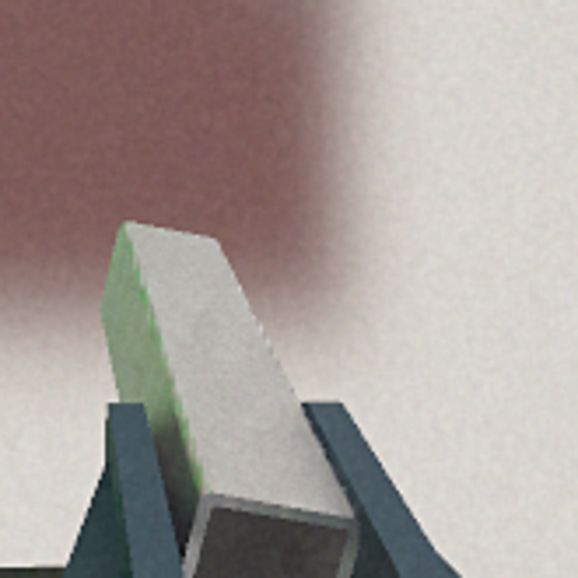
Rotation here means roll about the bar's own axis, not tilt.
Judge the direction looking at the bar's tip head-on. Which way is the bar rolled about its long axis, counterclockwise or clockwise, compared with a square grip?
counterclockwise
